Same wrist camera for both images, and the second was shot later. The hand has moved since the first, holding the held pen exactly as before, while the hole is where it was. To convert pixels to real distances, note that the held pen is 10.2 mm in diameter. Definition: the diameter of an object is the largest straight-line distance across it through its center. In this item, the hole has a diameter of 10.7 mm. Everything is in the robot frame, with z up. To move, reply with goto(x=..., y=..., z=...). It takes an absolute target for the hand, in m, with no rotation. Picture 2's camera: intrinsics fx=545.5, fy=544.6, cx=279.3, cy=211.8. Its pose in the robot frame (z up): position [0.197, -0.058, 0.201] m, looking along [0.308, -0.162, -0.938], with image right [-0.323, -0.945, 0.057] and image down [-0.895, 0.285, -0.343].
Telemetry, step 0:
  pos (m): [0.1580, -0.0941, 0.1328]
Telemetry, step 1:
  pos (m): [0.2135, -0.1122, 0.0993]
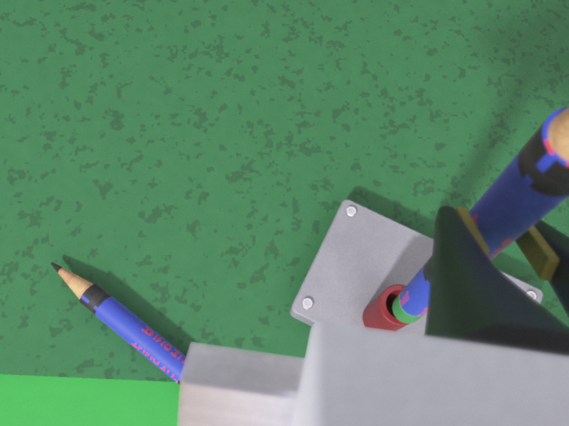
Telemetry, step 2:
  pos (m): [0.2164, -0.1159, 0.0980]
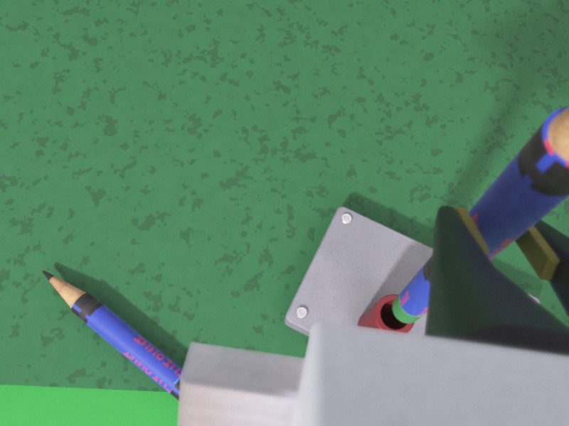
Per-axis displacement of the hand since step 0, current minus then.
[0.0584, -0.0218, -0.0348]

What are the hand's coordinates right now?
[0.2164, -0.1159, 0.0980]
